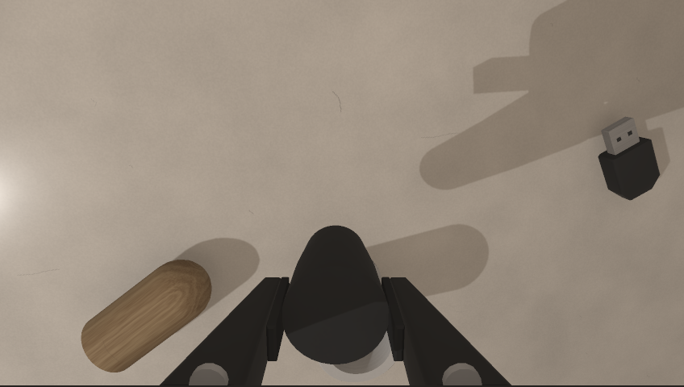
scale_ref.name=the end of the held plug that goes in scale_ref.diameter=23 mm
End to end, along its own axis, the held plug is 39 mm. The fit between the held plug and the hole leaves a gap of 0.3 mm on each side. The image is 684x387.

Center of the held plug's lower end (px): (335, 253)
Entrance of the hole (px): (360, 348)
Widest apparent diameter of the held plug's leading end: 59 px
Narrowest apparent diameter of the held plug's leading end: 56 px
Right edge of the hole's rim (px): (391, 338)
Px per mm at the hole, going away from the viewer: 2.2
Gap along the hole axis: 1.8 mm
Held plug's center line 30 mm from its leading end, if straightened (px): (350, 310)
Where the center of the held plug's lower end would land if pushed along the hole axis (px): (334, 251)

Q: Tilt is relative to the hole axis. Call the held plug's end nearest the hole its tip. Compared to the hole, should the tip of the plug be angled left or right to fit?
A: Left.

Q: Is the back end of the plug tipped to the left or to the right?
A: left

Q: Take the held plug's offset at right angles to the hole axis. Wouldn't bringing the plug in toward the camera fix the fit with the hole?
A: No

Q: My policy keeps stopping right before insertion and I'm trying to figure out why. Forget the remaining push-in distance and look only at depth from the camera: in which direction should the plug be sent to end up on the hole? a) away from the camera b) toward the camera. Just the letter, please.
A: a

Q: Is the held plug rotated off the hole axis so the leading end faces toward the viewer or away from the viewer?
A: Away

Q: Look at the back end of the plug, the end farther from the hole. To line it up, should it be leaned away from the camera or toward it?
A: Away
